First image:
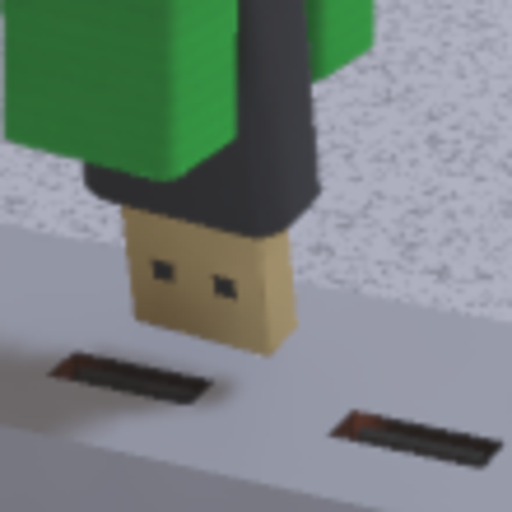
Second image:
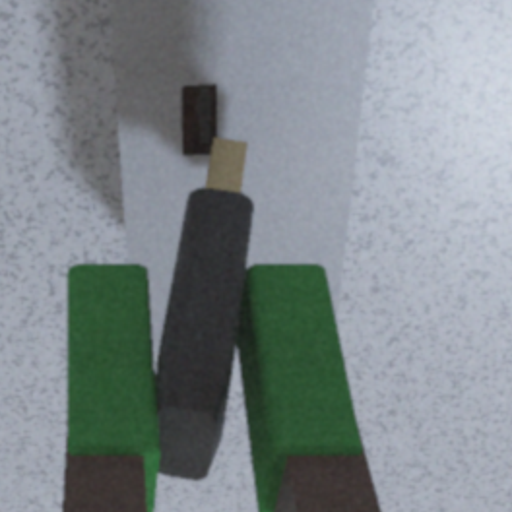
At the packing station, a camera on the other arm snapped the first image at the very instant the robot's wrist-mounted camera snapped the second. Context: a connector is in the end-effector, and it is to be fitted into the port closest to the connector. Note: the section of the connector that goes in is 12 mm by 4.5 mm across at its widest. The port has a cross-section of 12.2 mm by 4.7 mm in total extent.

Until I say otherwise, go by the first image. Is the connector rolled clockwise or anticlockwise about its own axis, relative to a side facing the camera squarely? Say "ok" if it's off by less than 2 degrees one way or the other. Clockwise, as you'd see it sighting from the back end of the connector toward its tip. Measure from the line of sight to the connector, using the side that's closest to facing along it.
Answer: clockwise

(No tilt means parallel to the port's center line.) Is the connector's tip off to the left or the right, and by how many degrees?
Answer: The right, 5°

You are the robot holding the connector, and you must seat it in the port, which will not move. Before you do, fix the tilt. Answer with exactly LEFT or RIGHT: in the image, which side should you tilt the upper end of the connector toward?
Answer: RIGHT

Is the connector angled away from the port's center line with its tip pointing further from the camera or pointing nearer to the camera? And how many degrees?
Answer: further, 10 degrees

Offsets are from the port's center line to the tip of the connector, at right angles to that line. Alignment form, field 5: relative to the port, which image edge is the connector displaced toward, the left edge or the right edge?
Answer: Right edge

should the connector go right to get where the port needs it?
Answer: no
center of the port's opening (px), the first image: (130, 378)
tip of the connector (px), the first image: (215, 324)
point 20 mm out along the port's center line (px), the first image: (127, 133)
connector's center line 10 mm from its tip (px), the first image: (204, 215)
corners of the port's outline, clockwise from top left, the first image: (45, 375), (74, 350), (216, 380), (189, 406)
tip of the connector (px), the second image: (226, 171)
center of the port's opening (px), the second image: (199, 120)
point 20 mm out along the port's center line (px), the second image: (212, 227)
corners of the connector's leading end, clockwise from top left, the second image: (213, 136), (248, 140), (238, 205), (206, 201)
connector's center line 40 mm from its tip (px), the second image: (187, 417)
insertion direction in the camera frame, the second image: [0.00, -0.69, 0.72]
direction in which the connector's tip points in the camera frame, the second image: [0.20, -0.70, 0.69]
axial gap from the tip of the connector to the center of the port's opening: 4.2 mm
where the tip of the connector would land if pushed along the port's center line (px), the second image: (223, 151)
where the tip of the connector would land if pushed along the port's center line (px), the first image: (215, 374)

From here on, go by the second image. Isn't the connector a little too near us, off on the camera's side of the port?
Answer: No

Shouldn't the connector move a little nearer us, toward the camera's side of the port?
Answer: Yes
